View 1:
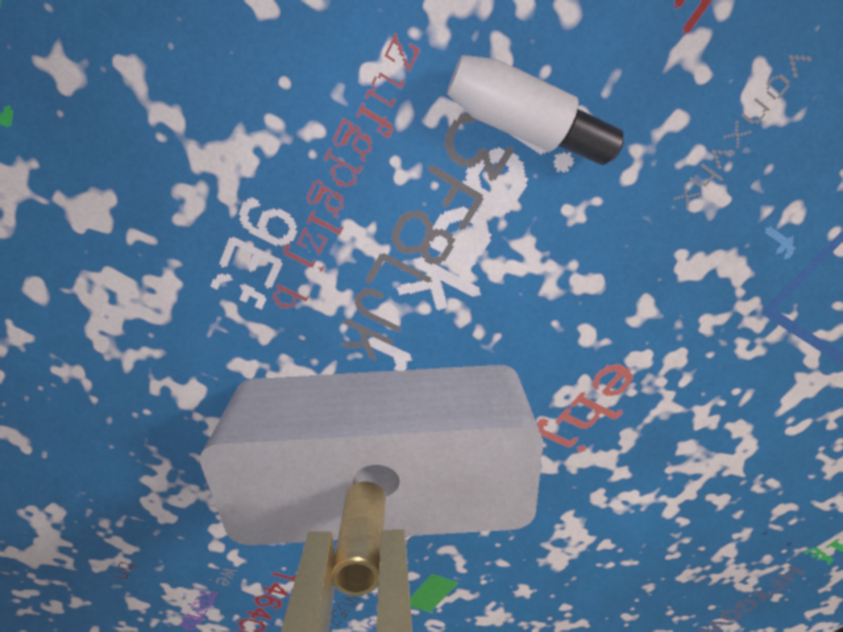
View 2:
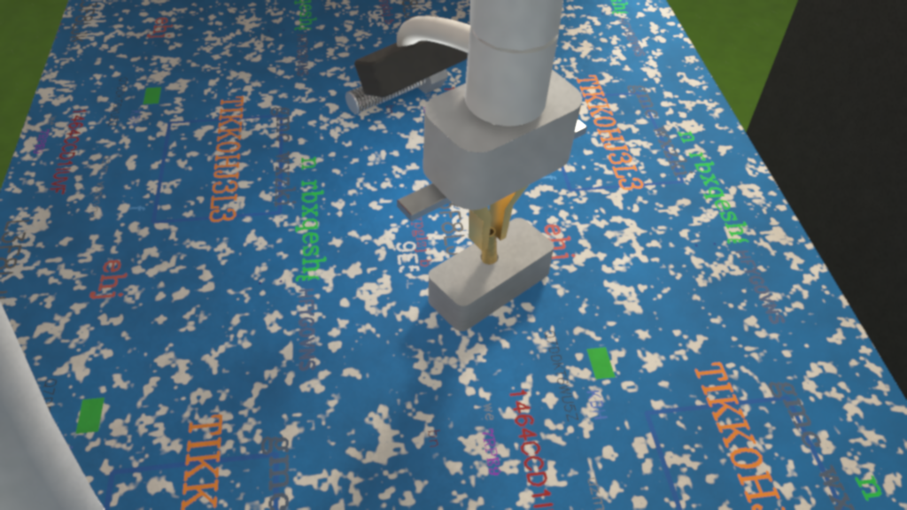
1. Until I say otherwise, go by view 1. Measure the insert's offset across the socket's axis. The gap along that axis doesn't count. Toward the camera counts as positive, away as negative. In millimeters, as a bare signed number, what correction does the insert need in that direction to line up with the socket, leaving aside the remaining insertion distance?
3.4
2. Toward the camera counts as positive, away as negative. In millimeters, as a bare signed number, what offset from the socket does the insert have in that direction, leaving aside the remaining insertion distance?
-3.4
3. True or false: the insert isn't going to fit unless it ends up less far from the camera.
True
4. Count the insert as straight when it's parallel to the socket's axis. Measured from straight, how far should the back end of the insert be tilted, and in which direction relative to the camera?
9°, away from the camera
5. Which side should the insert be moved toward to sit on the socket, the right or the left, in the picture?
right
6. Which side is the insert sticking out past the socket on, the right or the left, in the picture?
left
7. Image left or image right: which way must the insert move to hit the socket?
Image right
